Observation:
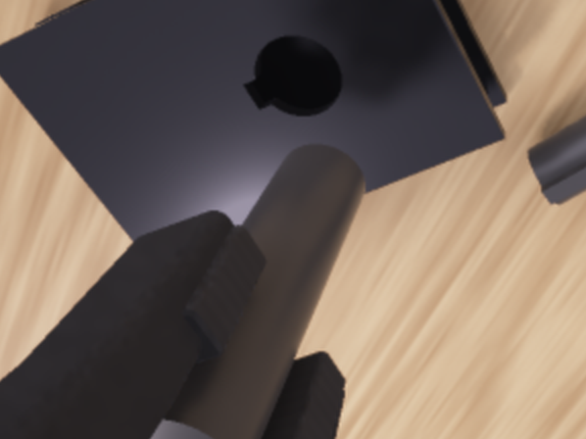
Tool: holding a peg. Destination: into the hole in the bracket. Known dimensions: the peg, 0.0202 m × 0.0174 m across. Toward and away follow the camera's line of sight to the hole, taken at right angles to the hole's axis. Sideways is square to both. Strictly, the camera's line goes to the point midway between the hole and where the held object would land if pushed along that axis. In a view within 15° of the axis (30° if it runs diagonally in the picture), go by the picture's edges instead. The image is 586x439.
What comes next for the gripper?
Tilt the peg's tail end 2.6° toward the camera, pivoting on its leading end. Roll it 3.3° clockwise, as seen from its tail end. Move the peg 15.0 mm left and 3.4 mm toward the camera. Then guide it straight in.
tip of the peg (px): x=322, y=182
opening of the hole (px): x=298, y=77
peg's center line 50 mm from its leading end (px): x=225, y=364
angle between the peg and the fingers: 3.8°
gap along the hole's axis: 28.5 mm
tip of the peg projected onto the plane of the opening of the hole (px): x=350, y=120
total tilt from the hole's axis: 3.0°
